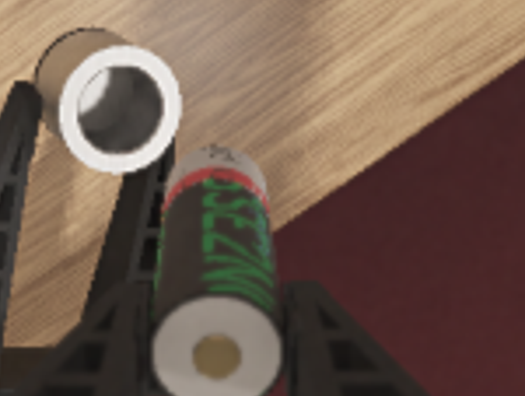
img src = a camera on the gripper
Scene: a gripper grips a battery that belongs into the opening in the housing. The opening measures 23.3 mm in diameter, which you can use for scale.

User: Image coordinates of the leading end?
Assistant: [215, 194]
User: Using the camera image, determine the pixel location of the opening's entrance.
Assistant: [121, 111]
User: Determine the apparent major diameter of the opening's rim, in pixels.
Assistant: 89 px
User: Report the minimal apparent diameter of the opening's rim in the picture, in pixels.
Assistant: 81 px
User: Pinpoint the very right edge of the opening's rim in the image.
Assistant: [162, 107]
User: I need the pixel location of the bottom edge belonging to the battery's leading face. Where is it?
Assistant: [215, 240]
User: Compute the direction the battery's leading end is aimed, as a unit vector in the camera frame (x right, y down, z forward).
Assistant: [0.03, -0.45, 0.89]
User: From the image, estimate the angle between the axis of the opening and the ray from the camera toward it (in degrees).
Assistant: 23°
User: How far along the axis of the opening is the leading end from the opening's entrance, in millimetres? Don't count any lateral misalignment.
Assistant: 70.3 mm
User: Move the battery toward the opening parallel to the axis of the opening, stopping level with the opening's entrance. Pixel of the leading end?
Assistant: [110, 112]
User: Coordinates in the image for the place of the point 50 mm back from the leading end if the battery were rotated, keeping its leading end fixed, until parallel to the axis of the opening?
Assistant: [333, 284]
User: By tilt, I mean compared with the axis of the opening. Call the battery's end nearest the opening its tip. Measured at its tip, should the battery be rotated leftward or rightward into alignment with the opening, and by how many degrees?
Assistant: Leftward, 23°
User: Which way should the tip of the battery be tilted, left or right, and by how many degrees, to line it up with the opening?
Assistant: Left, 23 degrees
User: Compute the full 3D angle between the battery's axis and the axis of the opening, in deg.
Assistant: 23°
